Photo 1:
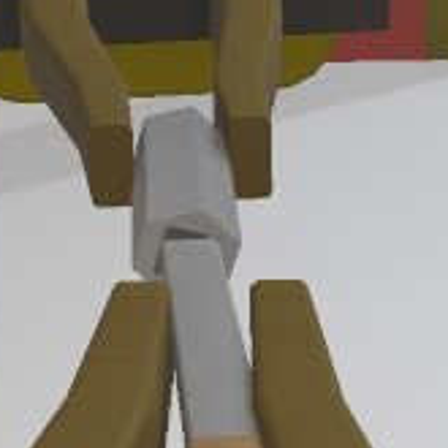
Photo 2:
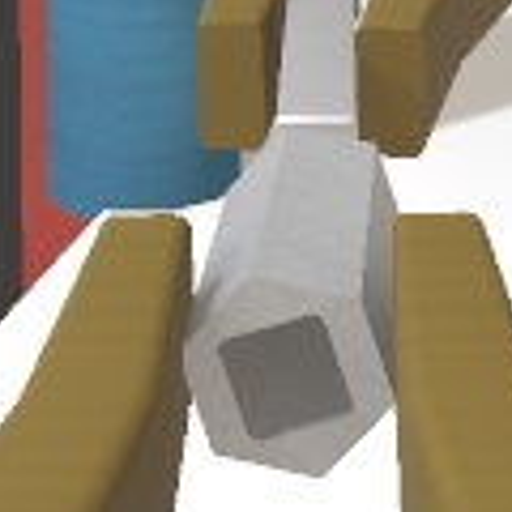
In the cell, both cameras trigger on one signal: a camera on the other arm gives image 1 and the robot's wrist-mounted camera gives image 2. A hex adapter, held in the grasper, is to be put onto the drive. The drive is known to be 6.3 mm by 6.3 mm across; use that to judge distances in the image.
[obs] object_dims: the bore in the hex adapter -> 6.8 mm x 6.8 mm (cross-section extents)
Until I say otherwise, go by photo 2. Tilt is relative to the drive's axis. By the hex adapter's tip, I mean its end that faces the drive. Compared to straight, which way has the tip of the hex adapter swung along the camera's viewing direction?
Away from the camera
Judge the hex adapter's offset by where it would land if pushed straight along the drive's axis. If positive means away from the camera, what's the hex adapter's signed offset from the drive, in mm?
+2 mm
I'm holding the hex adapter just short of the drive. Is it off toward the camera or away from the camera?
It's off away from the camera.
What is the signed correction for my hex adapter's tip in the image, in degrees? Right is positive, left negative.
-3°
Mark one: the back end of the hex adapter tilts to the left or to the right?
left
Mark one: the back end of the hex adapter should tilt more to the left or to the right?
right
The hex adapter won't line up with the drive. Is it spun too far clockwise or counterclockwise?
It's spun 18° too far counterclockwise.
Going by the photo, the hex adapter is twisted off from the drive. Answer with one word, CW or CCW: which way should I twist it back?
CW
